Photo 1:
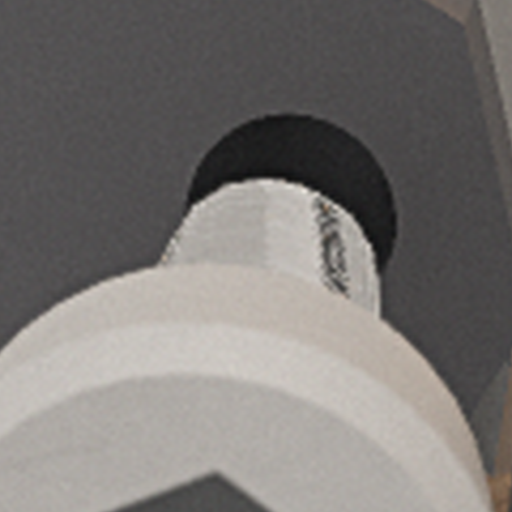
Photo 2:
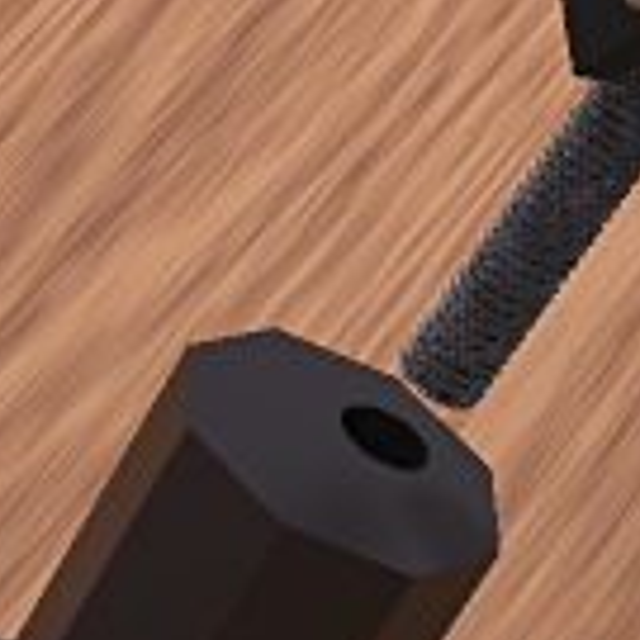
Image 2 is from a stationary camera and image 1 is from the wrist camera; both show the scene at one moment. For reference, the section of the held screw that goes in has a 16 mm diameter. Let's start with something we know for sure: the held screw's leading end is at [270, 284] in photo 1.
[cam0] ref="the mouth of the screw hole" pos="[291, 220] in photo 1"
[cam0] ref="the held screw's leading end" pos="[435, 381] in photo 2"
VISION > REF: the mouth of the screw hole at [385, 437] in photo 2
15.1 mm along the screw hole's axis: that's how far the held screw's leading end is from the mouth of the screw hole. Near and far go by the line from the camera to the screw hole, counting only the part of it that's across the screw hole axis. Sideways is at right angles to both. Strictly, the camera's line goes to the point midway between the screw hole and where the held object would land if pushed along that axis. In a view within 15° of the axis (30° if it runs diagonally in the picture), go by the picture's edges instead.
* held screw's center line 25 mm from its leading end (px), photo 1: [256, 349]
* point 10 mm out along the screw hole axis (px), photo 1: [279, 237]
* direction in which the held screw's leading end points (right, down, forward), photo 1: [-0.10, -0.29, 0.95]
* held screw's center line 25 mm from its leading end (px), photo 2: [517, 266]
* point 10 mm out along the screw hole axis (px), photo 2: [413, 393]
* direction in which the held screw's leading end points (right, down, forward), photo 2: [-0.49, 0.72, 0.50]
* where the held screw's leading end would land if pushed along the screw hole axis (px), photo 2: [392, 448]
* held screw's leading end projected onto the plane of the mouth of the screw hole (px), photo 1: [289, 255]
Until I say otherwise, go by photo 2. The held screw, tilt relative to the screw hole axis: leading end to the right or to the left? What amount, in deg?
3° left
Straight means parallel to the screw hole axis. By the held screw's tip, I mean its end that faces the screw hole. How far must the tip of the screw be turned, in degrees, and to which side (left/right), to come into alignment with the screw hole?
3 degrees, right
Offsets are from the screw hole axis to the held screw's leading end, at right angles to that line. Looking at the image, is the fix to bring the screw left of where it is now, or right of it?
The fix is to bring it left.
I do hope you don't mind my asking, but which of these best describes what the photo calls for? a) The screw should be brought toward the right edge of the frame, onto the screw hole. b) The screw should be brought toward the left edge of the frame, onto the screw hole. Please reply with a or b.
b
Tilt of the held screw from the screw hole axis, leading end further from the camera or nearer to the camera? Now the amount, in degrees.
3° nearer
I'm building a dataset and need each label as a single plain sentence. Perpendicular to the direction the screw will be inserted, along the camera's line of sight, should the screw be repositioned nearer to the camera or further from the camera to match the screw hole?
It should be repositioned further from the camera.
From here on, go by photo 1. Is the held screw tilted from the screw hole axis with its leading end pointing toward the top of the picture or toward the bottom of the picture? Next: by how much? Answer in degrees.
1° up
